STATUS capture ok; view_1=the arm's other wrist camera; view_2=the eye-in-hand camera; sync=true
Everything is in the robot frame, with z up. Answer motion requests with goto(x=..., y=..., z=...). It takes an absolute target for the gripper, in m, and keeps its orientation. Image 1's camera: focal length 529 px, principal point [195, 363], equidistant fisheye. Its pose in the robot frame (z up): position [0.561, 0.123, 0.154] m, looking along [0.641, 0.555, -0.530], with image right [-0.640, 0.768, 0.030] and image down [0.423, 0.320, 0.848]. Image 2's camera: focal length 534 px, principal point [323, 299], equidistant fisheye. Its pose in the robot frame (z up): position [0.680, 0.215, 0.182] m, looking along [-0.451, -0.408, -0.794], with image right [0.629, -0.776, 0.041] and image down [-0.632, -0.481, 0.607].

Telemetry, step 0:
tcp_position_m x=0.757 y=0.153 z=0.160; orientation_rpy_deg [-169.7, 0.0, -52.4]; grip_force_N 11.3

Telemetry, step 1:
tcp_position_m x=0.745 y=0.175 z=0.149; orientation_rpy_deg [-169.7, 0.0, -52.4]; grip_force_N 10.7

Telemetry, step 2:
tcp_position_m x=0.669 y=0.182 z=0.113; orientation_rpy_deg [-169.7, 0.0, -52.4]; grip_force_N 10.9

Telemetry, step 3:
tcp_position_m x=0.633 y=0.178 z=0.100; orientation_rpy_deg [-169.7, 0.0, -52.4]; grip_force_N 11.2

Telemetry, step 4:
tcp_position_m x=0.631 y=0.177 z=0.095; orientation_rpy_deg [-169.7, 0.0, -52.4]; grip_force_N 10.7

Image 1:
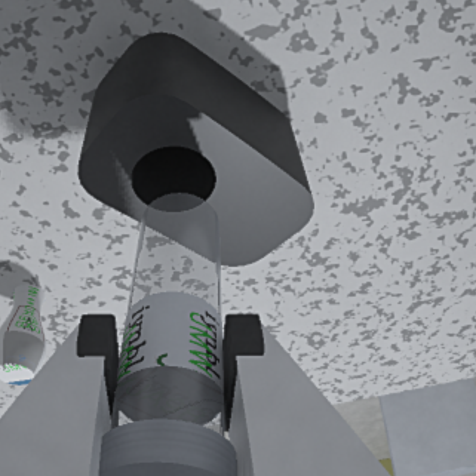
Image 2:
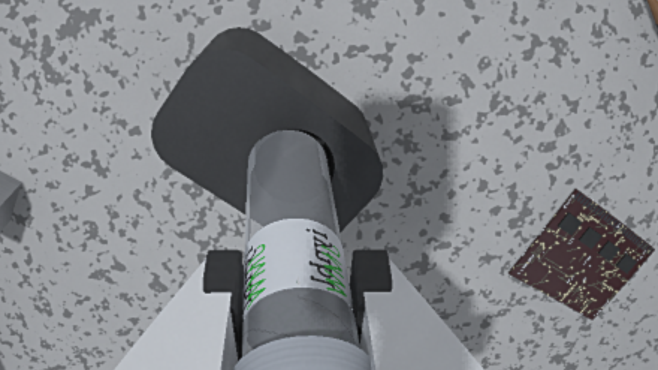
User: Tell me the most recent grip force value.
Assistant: 10.7 N
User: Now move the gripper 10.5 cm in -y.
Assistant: goto(x=0.631, y=0.072, z=0.095)
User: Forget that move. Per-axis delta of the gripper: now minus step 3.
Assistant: x=-0.002 y=-0.001 z=-0.005
